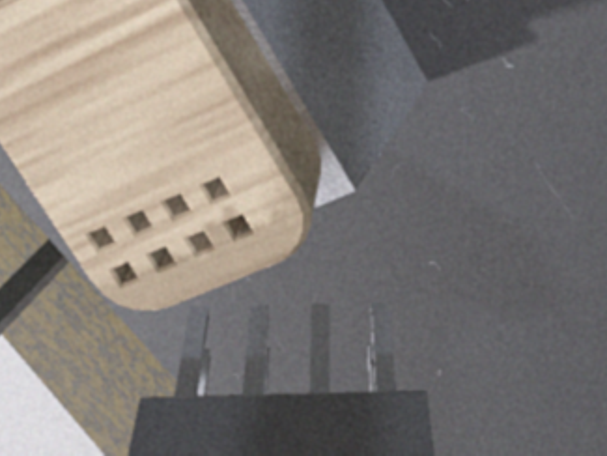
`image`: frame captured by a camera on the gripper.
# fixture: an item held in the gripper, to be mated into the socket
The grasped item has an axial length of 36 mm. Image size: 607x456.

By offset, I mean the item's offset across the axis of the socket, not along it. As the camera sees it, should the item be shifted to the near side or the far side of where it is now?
the far side
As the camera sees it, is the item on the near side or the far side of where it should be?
the near side
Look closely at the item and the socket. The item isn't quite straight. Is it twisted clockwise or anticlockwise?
clockwise
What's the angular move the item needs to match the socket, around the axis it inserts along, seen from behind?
30.5 degrees counterclockwise
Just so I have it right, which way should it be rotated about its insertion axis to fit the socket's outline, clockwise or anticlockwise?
Anticlockwise
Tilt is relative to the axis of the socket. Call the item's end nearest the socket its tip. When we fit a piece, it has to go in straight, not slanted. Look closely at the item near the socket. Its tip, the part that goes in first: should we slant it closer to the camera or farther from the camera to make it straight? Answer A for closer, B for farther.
B
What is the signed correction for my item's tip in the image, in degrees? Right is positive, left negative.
9.7°
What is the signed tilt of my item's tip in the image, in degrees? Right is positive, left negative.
-9.7°
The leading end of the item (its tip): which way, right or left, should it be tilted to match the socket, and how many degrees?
Right, 9.7°
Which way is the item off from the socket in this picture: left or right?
right
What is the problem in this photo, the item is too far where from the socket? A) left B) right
B
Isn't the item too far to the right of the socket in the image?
Yes
